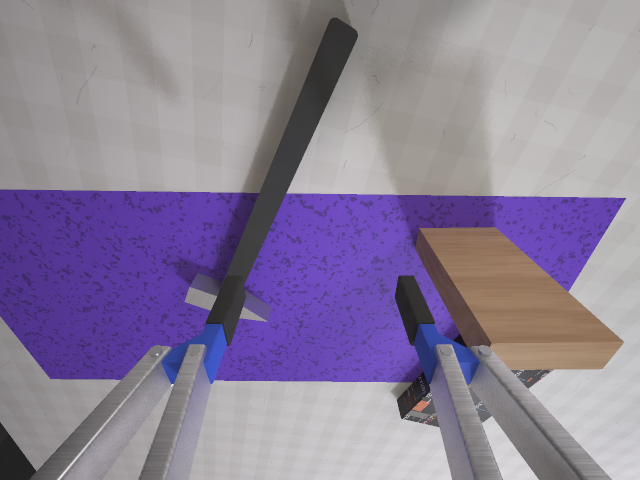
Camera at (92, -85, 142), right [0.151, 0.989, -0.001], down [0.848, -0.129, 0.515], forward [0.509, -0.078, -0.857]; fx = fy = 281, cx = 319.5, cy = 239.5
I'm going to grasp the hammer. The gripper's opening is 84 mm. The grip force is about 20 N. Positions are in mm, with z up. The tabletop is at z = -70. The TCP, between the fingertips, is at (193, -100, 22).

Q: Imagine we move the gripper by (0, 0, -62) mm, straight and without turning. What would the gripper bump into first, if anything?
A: Nothing
